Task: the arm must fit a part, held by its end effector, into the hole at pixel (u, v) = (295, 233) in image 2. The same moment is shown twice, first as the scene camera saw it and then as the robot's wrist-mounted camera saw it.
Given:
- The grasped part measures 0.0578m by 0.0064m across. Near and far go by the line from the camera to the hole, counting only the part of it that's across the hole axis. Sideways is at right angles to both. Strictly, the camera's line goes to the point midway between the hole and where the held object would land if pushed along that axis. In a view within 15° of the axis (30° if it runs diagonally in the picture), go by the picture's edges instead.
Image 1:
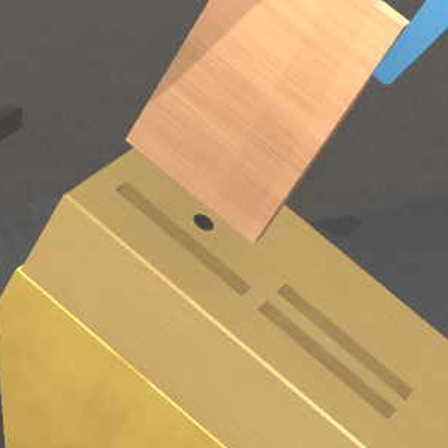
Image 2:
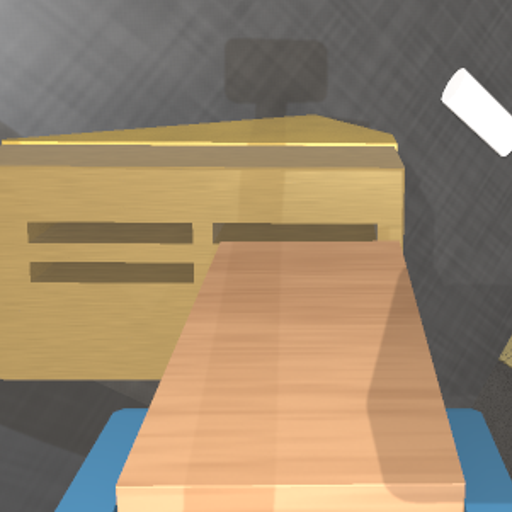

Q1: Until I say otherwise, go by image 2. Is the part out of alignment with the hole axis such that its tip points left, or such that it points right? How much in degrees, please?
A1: 1 degree left
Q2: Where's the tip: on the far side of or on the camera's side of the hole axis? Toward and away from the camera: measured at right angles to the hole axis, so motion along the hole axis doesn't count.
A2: Camera's side
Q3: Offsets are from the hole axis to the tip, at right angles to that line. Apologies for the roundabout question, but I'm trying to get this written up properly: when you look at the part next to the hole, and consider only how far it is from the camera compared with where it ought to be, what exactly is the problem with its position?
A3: It's too close to the camera
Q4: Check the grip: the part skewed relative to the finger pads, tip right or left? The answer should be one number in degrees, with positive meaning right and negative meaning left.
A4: -1
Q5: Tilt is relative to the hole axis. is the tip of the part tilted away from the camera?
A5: no
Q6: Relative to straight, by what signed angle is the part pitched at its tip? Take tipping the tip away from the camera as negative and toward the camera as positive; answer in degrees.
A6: +4°
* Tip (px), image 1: (192, 189)
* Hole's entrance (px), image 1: (183, 238)
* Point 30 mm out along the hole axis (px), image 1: (221, 179)
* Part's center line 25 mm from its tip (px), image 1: (227, 136)
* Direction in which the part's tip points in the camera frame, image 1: [-0.44, 0.66, 0.61]
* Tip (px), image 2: (310, 250)
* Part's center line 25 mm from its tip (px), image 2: (307, 288)
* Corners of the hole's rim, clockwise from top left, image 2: (212, 222), (377, 223), (377, 244), (212, 243)
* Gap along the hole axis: 20.1 mm
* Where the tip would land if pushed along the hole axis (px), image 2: (312, 229)
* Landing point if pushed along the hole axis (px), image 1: (167, 228)
